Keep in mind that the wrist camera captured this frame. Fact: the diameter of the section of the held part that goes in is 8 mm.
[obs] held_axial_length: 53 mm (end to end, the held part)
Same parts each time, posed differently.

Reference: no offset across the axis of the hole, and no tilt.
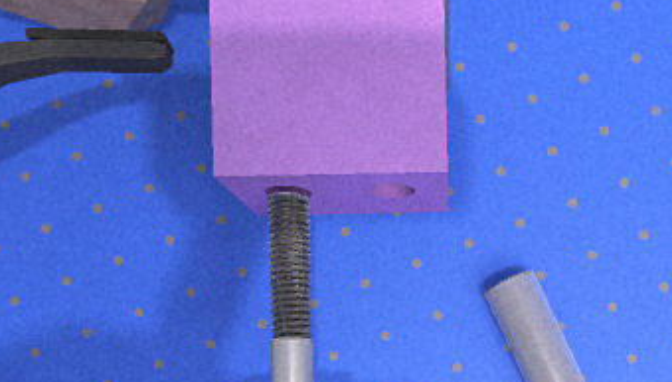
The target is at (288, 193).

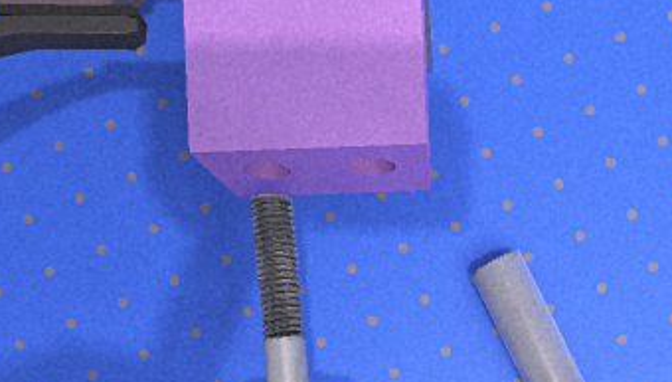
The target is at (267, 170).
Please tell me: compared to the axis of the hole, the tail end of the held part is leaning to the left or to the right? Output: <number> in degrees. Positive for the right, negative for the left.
+2.7
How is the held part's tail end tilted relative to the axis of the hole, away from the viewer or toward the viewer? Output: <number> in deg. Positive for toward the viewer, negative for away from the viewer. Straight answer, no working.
+1.7
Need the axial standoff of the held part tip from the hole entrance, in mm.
4.6 mm

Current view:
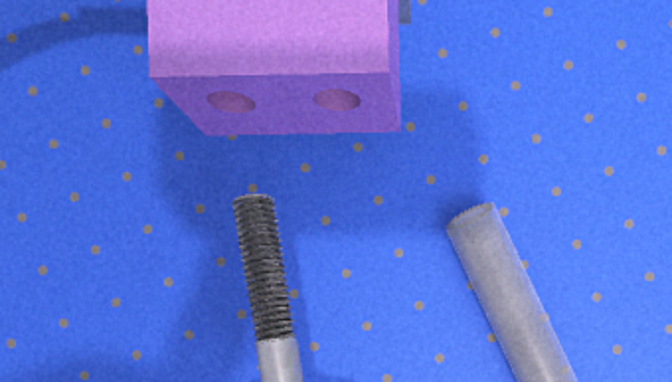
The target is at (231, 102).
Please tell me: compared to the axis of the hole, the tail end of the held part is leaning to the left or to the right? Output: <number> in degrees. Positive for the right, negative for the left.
+7.5
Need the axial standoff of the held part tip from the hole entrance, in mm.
17.3 mm

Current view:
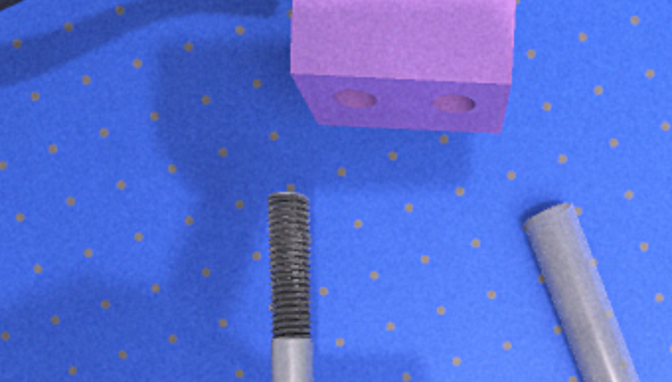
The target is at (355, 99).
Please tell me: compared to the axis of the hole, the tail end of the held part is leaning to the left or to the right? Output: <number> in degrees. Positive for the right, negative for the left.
+3.3
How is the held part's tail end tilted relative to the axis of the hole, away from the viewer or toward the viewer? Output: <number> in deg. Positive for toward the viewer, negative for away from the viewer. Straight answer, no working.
+3.1
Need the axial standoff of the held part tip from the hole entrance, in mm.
21.5 mm

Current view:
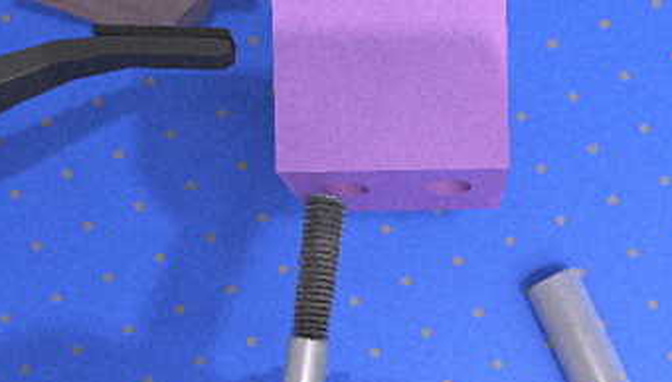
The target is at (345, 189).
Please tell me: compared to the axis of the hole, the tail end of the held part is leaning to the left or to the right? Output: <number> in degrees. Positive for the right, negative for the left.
-8.4
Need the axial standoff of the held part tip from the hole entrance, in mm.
1.9 mm

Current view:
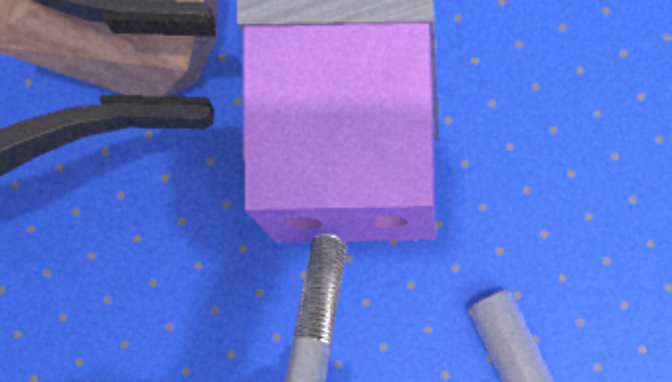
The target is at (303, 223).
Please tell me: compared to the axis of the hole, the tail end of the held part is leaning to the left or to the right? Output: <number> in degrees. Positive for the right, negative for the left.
-8.9
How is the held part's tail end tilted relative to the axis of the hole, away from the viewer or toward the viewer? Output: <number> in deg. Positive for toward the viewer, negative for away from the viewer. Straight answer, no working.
+22.9
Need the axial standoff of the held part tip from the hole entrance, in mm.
6.4 mm

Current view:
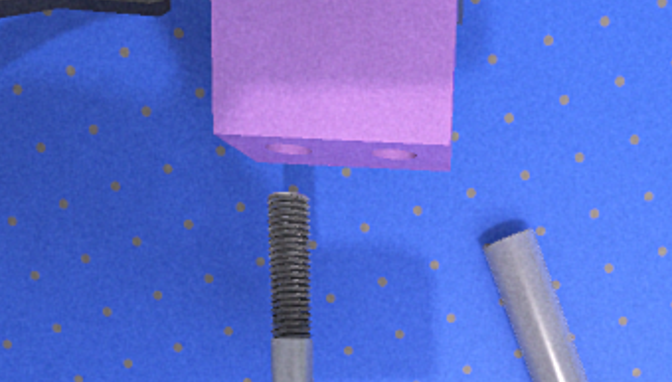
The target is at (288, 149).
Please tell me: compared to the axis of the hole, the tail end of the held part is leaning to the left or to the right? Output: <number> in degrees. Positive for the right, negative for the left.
+1.4
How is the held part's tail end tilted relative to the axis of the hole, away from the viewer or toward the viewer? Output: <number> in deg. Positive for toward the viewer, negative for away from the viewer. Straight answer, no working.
+9.8
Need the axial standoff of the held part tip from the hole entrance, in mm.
8.6 mm

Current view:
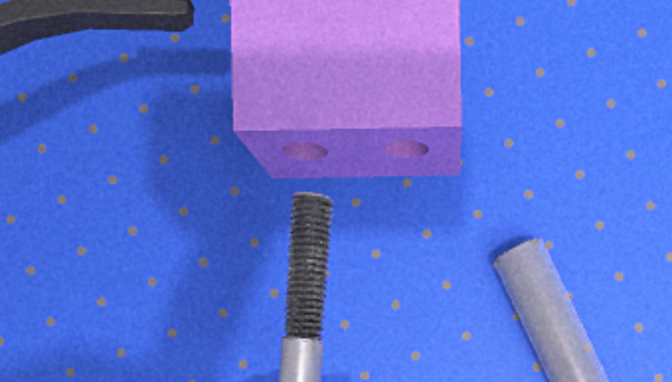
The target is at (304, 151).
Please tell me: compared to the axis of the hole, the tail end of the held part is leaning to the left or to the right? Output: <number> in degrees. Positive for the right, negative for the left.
-5.3
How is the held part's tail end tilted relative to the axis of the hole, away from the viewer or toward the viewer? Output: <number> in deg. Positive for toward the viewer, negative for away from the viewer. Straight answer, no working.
-1.8
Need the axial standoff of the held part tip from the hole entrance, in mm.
9.9 mm
